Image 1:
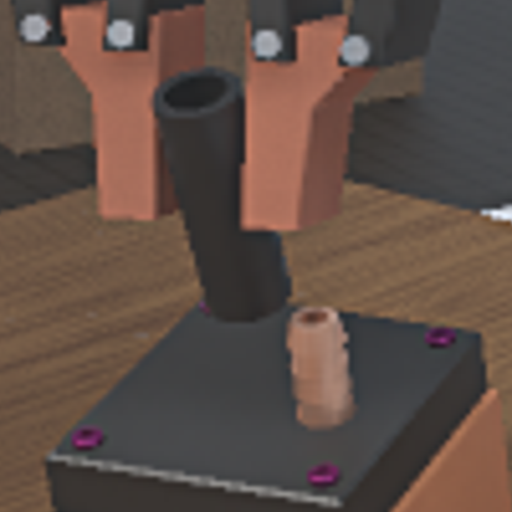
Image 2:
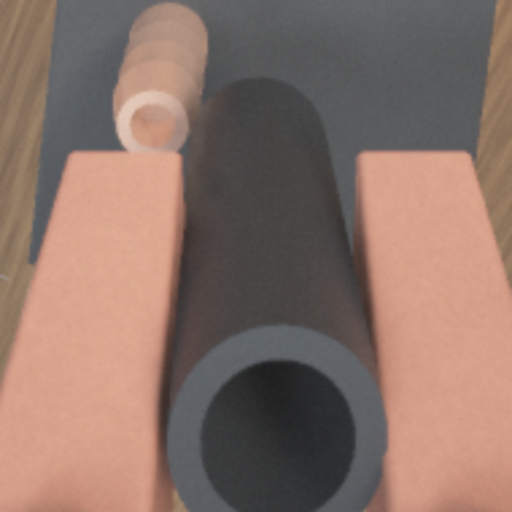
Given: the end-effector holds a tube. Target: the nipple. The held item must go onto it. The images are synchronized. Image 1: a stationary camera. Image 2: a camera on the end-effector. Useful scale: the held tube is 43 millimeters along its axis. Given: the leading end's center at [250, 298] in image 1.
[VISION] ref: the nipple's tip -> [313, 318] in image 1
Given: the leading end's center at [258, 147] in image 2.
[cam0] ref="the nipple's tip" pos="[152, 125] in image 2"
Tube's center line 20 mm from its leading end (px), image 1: [225, 205]
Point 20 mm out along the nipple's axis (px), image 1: [299, 218]
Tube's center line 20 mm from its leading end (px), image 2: [265, 248]
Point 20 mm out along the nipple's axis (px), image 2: [129, 246]
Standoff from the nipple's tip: 2.5 mm
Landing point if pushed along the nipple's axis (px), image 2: [258, 134]
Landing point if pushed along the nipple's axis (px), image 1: [251, 310]
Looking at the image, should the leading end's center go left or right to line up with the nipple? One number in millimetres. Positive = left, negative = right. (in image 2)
11.6
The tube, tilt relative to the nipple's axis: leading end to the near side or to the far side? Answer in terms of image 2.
Far side
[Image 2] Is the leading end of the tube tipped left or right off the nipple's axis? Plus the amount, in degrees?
1° left
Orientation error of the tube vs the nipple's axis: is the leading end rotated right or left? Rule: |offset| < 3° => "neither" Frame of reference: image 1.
Right
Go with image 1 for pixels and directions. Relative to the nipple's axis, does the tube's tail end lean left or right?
Left
